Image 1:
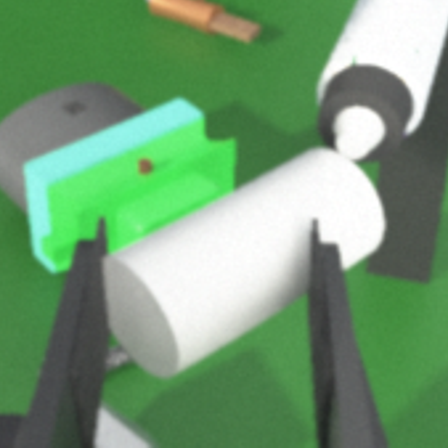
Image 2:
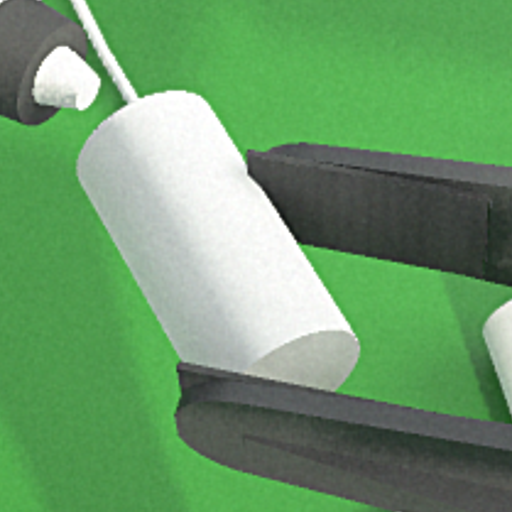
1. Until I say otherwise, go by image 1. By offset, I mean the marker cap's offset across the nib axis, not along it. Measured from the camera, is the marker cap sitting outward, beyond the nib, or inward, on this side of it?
Outward
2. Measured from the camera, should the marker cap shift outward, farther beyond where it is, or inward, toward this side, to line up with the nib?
Inward
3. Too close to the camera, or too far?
Too far.
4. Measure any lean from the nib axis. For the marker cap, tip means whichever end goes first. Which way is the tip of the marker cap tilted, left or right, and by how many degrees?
Right, 29.2 degrees
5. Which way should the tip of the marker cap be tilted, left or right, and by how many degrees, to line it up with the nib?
Left, 29.2 degrees
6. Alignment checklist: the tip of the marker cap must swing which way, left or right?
left
